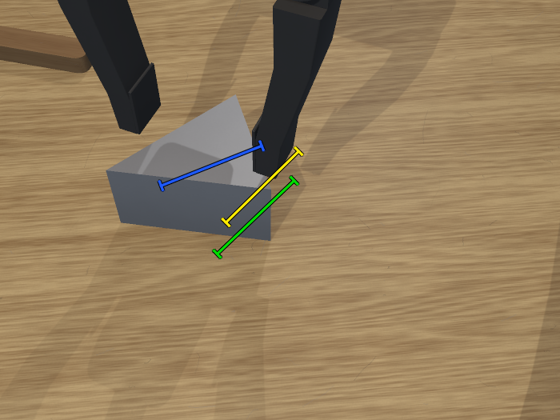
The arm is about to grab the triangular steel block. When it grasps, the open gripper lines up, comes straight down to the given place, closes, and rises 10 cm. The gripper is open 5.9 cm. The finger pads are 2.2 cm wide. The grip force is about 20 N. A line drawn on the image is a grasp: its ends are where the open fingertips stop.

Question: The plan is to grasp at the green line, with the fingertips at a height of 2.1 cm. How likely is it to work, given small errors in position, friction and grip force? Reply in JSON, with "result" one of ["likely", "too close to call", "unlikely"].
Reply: {"result": "unlikely"}
